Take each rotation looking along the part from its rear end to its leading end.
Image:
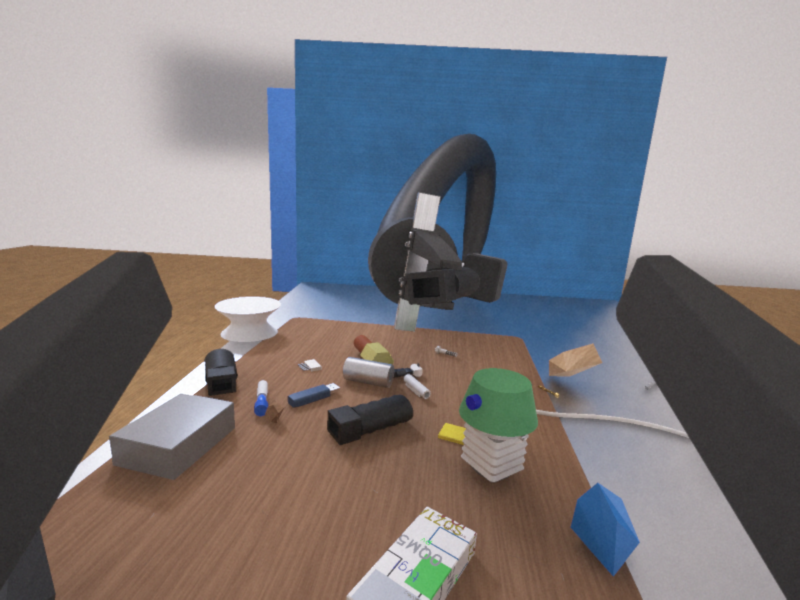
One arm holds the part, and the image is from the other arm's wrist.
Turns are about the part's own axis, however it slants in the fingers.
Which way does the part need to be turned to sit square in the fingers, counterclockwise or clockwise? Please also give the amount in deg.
Counterclockwise, 17°
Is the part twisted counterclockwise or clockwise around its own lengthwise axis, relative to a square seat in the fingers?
Clockwise
